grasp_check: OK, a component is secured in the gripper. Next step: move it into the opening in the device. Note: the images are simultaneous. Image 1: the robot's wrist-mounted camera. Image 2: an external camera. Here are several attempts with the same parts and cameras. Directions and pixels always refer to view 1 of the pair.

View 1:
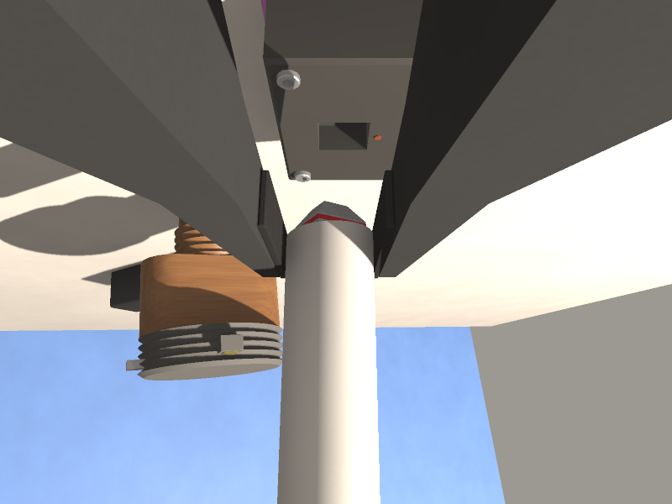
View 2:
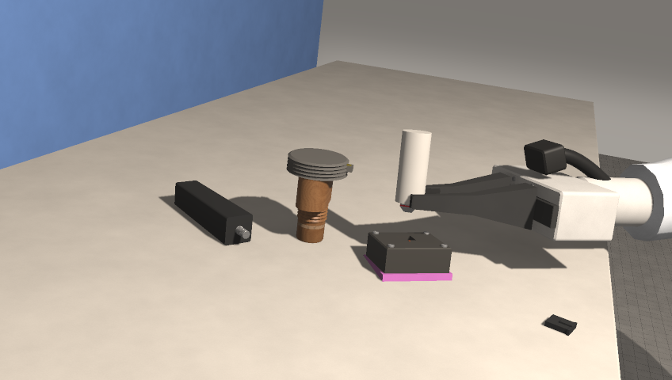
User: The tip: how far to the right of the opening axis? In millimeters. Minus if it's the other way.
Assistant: -4
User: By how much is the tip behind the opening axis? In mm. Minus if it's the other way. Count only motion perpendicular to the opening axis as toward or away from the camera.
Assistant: -2
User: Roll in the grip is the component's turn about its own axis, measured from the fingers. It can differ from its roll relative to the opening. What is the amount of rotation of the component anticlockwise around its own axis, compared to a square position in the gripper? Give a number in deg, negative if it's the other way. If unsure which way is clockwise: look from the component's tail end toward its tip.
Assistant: -31
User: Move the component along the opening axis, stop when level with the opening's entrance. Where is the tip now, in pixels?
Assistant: (329, 133)

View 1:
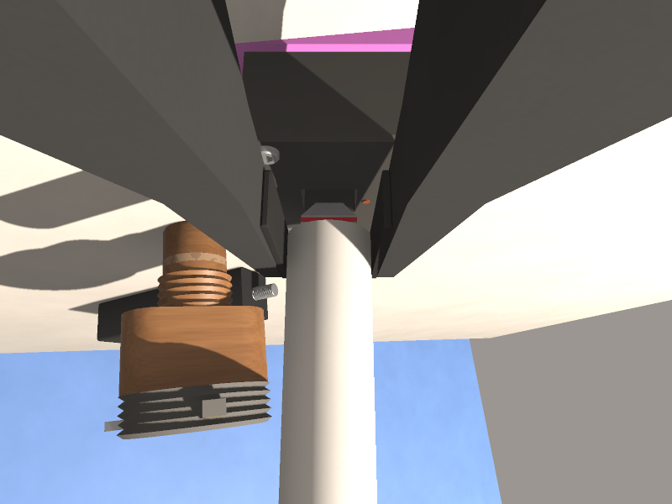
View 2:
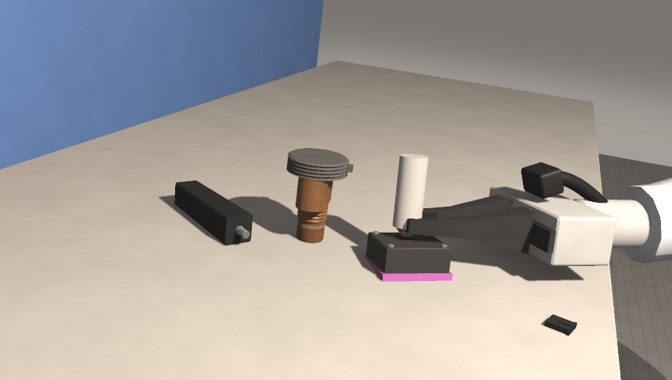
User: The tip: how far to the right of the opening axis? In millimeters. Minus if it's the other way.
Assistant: 0
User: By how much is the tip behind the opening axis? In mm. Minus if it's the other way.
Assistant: 0
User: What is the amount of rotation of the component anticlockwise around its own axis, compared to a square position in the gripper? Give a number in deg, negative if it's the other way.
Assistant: 0
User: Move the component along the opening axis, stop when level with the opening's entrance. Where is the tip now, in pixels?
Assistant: (329, 201)

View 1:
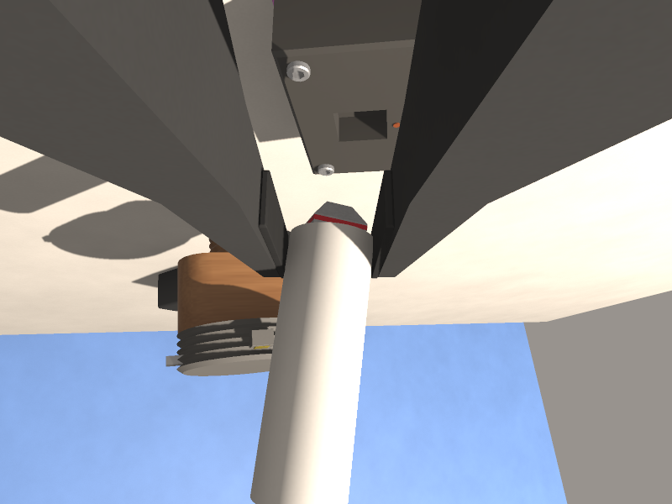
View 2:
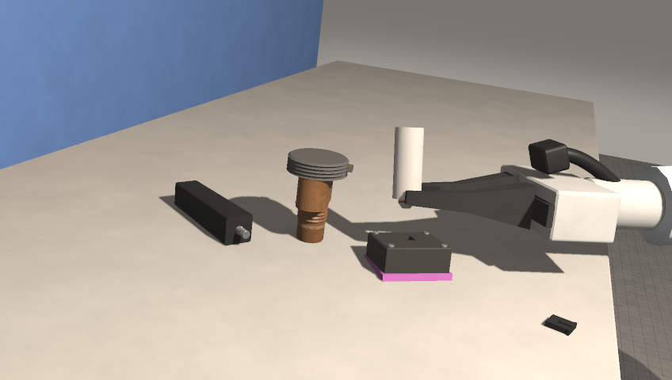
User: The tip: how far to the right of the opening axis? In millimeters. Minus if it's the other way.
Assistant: -8
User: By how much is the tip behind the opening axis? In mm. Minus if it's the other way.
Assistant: 0
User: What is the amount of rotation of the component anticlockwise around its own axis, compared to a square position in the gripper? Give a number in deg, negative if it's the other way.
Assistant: -18
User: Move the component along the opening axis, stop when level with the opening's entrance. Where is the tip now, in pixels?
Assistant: (335, 126)

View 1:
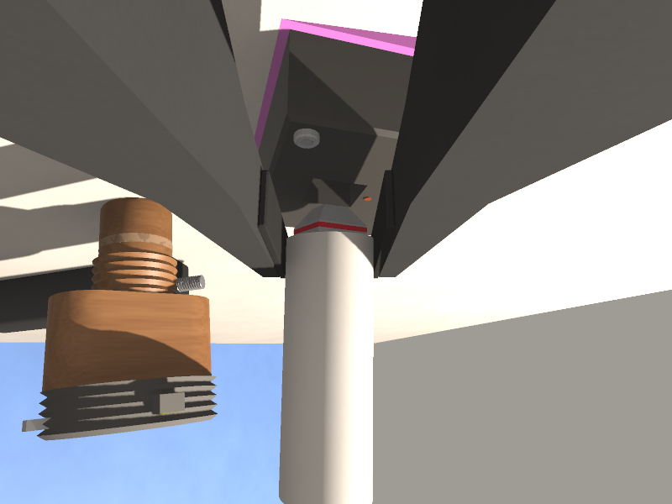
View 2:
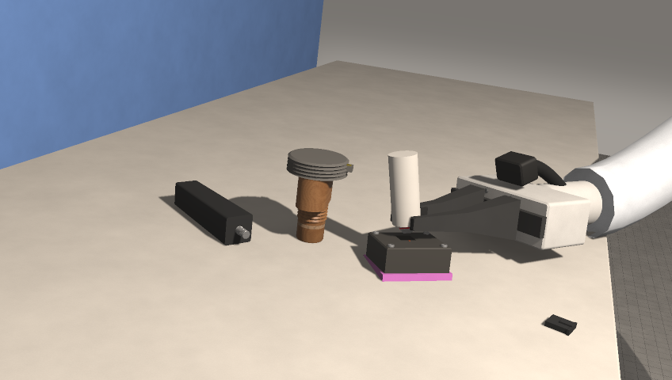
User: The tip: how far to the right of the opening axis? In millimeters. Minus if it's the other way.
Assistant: -1
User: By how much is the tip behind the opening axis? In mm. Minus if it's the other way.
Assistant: -2
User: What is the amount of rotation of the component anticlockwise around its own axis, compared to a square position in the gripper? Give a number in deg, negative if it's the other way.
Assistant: -31
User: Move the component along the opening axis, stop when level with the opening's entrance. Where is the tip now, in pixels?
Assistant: (330, 190)

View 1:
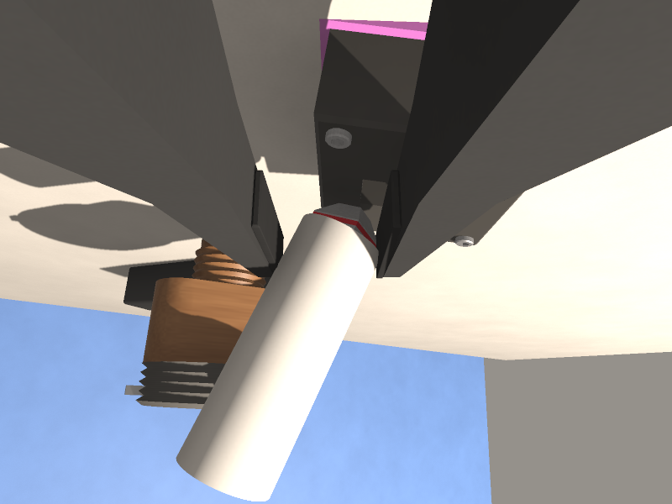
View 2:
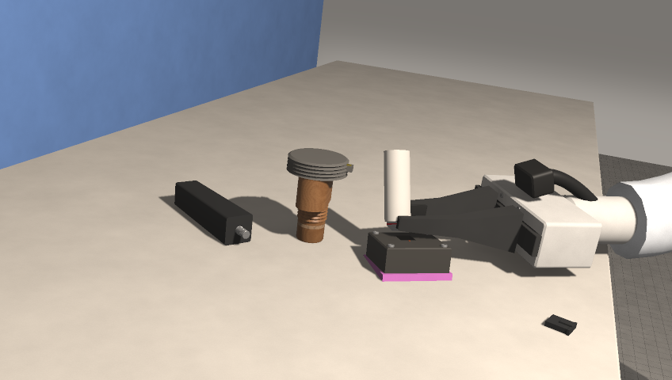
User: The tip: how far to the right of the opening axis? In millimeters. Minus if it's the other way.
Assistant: -9
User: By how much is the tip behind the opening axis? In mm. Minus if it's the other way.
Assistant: 4
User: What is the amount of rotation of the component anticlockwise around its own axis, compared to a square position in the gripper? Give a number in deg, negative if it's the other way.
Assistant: 28
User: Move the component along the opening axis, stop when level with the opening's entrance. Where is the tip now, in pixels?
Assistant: (357, 198)
